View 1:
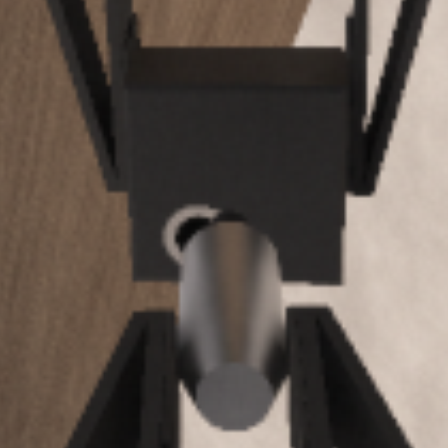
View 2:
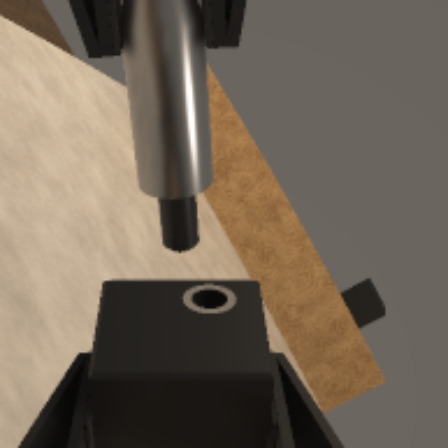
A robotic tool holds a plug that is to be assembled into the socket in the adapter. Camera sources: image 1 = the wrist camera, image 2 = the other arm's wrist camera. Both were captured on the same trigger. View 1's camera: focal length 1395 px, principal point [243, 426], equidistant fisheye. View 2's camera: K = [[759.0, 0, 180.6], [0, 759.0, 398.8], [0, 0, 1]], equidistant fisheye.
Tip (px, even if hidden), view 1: [228, 231]
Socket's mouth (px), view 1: [199, 237]
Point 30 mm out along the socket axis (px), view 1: [178, 355]
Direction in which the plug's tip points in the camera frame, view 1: [-0.02, -0.48, 0.88]
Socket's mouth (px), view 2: [209, 298]
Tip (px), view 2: [181, 245]
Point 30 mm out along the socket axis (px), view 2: [213, 130]
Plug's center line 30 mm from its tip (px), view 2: [164, 54]
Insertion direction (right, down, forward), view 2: [0.00, 0.76, 0.65]
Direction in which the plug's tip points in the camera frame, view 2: [0.07, 0.71, 0.70]
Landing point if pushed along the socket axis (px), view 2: [181, 325]
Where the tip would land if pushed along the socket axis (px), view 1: [235, 182]

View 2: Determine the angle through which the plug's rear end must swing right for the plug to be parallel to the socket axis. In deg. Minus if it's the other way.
+4.0

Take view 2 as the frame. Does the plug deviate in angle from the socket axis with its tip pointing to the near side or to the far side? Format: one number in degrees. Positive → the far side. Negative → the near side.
+4.3

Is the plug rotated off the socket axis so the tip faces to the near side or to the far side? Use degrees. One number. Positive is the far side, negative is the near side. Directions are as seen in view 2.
+4.3

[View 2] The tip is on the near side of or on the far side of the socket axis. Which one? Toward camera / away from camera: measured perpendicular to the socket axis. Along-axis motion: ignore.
Near side

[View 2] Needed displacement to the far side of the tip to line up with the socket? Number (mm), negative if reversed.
+7.9

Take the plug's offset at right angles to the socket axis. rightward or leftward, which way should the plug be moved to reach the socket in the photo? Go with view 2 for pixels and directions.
rightward

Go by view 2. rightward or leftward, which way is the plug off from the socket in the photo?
leftward
